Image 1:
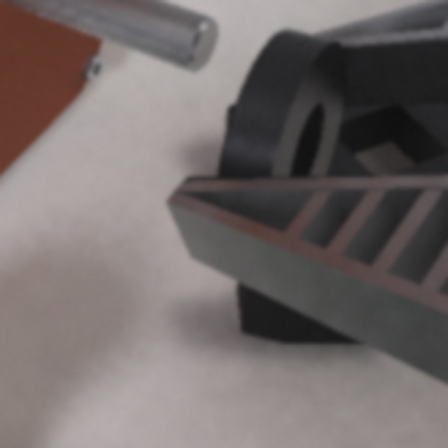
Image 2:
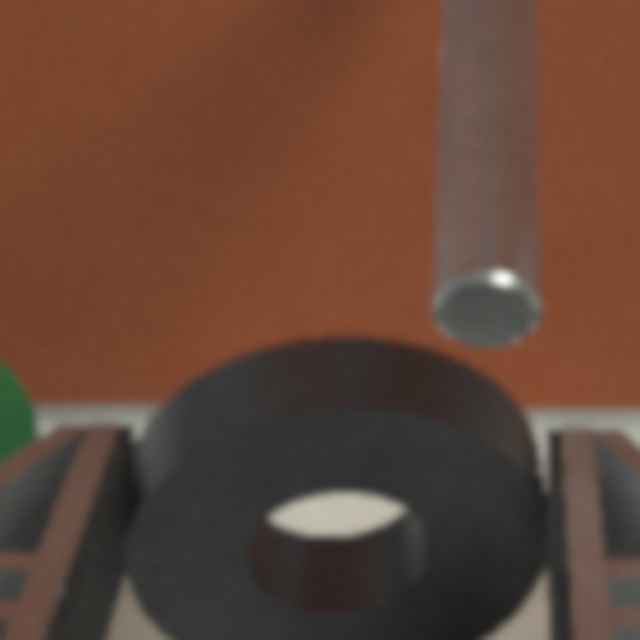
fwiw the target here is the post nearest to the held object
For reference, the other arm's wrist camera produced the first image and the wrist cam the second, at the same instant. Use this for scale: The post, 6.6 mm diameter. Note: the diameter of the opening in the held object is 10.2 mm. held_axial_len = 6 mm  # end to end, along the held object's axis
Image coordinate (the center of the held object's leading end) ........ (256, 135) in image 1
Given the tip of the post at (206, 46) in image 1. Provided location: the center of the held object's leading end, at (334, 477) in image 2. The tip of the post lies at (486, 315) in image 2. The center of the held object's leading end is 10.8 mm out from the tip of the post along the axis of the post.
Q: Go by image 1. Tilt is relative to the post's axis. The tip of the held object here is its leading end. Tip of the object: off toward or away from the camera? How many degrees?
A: Toward, 3°

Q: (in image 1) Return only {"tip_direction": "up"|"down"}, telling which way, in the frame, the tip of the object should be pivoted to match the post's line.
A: {"tip_direction": "up"}

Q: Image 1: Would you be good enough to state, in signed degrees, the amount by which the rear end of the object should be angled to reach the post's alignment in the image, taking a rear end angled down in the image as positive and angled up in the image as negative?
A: +5°

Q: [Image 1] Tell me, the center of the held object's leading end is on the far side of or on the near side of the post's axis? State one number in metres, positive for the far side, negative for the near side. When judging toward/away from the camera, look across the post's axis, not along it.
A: -0.0051

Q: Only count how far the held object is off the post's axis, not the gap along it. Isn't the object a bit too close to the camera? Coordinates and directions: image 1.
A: Yes
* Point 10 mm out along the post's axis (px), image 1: (287, 75)
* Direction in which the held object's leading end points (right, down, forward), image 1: [-0.85, -0.26, 0.47]
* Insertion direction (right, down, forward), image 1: [-0.80, -0.33, 0.51]
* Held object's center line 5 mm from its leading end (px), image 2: (338, 546)
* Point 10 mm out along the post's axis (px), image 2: (485, 446)
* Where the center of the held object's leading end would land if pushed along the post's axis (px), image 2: (344, 334)
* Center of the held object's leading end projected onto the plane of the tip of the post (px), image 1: (167, 100)

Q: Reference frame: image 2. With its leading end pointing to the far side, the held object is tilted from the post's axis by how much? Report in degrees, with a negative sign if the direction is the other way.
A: 2

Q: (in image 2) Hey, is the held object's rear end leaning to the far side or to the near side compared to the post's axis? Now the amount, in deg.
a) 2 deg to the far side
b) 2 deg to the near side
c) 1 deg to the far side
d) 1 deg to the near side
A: b
